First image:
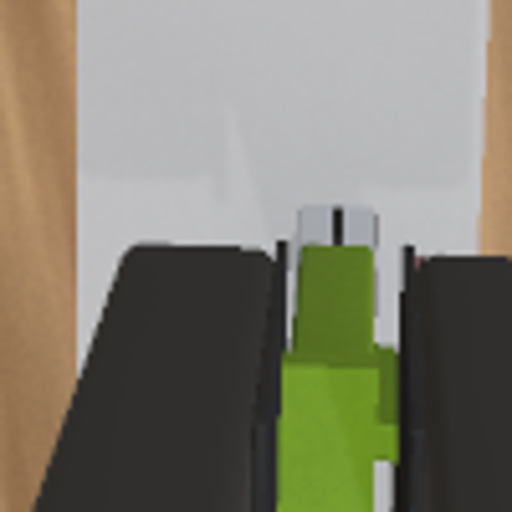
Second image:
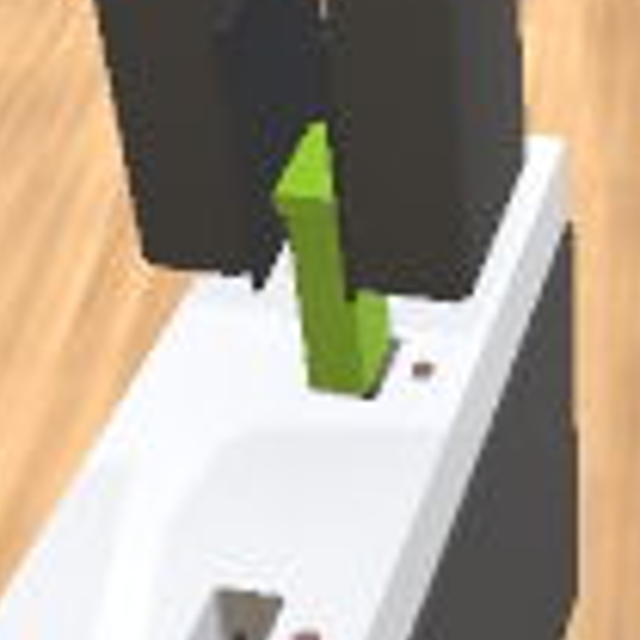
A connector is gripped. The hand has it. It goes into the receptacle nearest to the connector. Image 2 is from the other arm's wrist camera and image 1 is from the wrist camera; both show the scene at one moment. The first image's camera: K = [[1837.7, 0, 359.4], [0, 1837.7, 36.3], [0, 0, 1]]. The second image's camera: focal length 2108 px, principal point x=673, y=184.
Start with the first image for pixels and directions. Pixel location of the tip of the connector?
x=334, y=298

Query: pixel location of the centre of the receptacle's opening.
x=335, y=266

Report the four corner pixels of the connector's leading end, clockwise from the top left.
x=300, y=242, x=373, y=244, x=369, y=353, x=296, y=351

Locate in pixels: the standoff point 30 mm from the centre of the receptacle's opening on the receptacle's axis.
x=326, y=450

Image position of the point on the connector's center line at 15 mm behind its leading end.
x=330, y=396

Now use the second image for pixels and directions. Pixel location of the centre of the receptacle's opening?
x=358, y=364

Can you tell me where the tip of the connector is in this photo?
x=351, y=363

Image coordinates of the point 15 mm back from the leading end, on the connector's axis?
x=334, y=222

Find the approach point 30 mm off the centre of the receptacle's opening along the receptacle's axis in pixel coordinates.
x=331, y=58

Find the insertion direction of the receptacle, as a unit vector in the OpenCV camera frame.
[-0.01, 0.83, 0.55]

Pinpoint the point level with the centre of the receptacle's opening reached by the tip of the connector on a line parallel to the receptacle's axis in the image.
x=352, y=377

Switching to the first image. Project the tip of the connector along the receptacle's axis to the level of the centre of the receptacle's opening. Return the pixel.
x=335, y=290

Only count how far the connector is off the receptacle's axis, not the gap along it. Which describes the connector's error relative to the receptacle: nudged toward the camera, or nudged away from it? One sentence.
It's nudged away from the camera.

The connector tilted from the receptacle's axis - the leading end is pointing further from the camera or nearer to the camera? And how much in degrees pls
3 degrees nearer

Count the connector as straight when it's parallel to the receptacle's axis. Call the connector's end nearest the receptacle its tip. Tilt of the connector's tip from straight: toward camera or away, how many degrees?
Toward, 3°

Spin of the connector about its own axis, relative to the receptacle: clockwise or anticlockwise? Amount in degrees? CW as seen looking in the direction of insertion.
0 degrees
